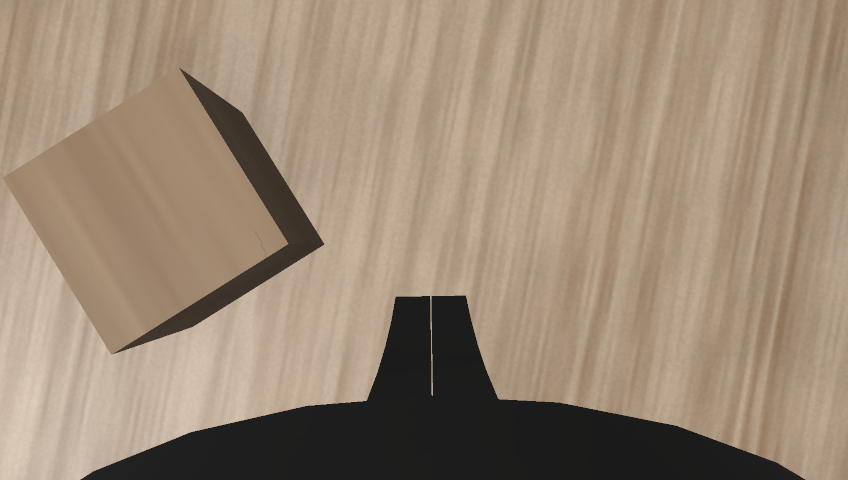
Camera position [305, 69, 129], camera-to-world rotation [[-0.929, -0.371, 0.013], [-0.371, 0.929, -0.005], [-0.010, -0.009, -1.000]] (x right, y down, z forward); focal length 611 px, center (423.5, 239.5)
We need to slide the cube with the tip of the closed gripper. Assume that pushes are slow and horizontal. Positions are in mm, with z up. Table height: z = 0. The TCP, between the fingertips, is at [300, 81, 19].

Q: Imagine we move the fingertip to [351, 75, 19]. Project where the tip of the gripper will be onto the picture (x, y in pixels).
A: [180, 183]

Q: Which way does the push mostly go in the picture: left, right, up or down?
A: left

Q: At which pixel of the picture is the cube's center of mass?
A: [186, 215]

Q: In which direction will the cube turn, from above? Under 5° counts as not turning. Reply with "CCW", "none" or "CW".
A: CCW
